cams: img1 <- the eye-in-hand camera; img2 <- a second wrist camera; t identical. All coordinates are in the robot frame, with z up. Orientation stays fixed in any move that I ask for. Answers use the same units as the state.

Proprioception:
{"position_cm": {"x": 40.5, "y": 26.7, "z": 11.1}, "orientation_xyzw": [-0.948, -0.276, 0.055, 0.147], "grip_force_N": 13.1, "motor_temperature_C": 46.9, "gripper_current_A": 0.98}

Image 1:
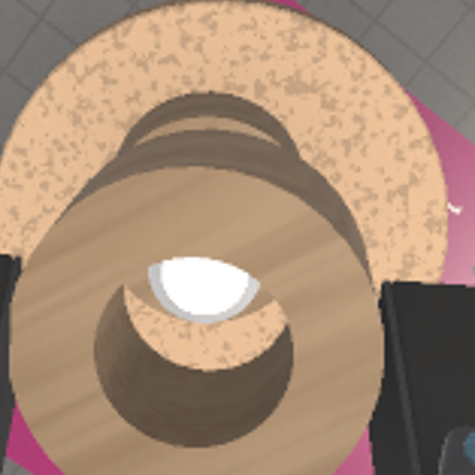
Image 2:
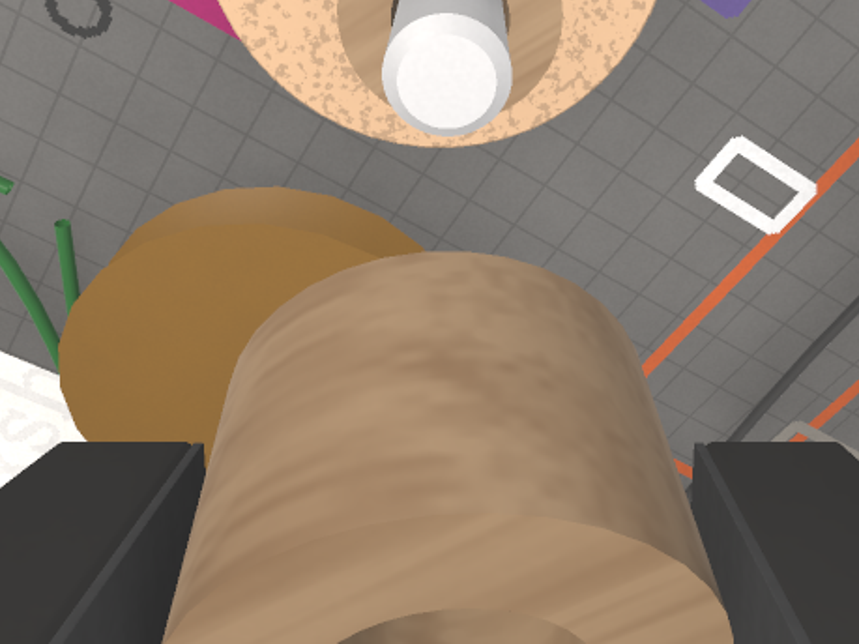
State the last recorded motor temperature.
46.9 C
